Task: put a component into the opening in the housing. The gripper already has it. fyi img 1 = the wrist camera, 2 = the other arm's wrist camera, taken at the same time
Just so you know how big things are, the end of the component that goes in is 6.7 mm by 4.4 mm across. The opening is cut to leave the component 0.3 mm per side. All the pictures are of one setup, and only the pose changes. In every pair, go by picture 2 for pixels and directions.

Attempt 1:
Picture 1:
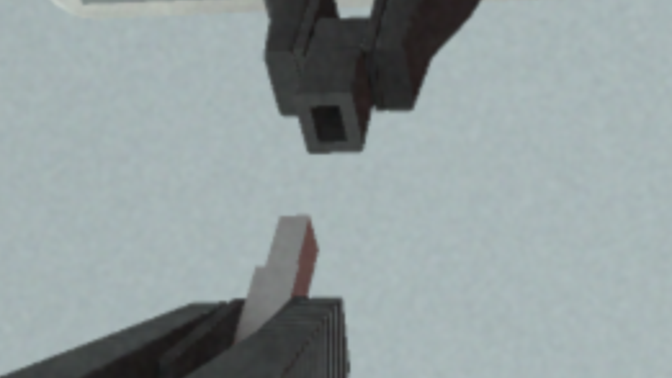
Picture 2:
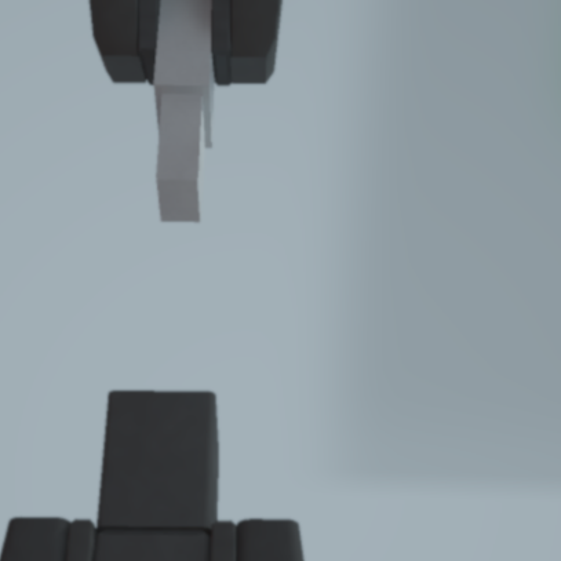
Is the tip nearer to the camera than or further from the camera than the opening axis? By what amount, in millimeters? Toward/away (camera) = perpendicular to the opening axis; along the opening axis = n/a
0 mm

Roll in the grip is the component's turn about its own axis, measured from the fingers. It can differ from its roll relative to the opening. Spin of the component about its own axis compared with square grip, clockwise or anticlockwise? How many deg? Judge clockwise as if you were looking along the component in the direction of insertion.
0 degrees

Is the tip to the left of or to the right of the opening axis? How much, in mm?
0 mm
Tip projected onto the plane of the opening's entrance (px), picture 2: (166, 425)
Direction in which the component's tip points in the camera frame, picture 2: [-0.01, 0.88, -0.48]

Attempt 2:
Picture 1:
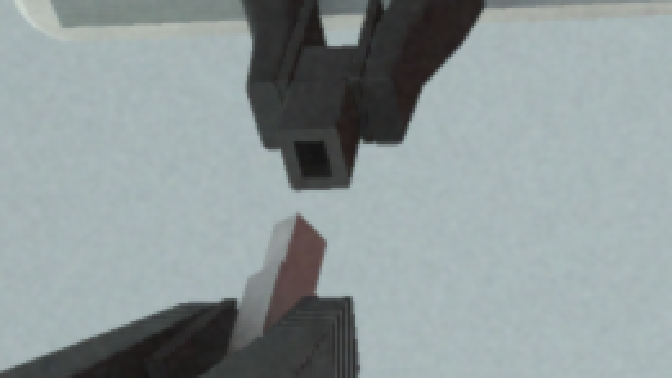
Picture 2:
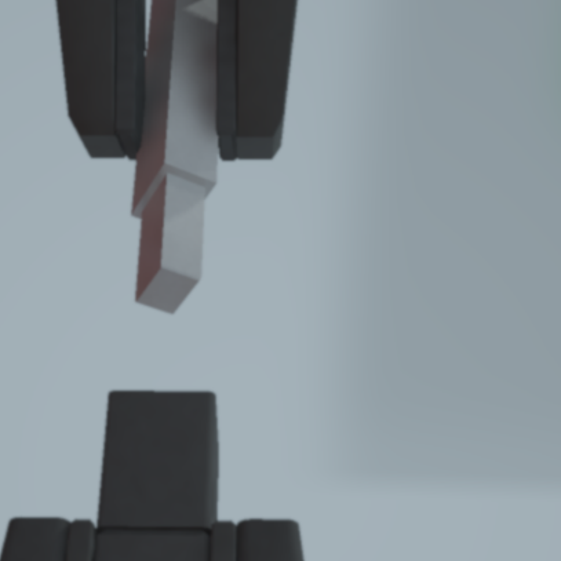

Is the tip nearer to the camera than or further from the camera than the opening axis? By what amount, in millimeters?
1 mm further

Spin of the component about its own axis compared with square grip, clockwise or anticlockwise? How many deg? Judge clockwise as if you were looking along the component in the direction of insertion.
28 degrees anticlockwise

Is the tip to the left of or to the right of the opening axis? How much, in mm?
1 mm left
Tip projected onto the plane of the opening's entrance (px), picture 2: (158, 431)
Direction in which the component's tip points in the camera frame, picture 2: [-0.01, 0.88, -0.48]
